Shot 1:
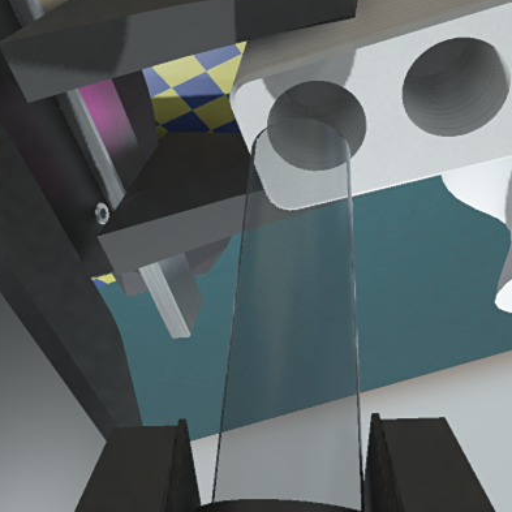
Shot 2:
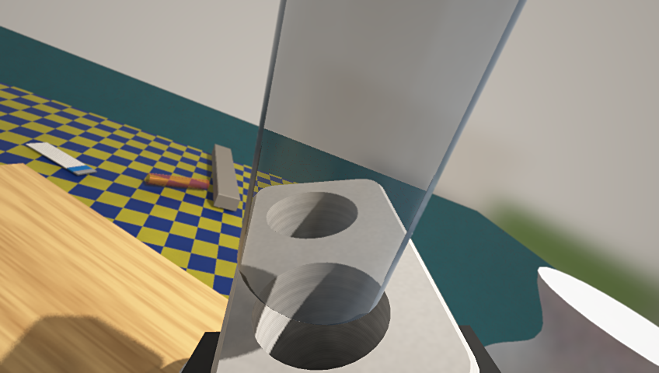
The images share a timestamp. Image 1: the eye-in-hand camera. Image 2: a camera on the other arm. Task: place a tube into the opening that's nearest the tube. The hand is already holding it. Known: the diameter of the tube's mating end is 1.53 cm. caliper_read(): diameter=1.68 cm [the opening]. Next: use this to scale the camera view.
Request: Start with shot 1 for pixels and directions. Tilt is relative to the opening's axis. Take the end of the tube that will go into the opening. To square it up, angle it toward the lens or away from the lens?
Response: Away from the lens

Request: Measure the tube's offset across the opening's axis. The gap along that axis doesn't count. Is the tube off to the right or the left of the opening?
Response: It's off to the left.

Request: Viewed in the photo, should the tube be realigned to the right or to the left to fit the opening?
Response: Right
